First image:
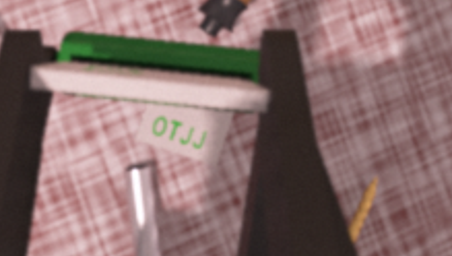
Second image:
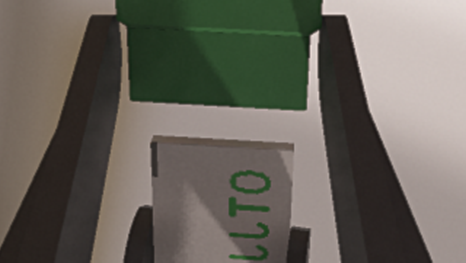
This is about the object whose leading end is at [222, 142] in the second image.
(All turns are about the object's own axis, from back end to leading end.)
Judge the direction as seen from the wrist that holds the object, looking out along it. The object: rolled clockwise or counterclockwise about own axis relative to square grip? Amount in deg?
6° clockwise
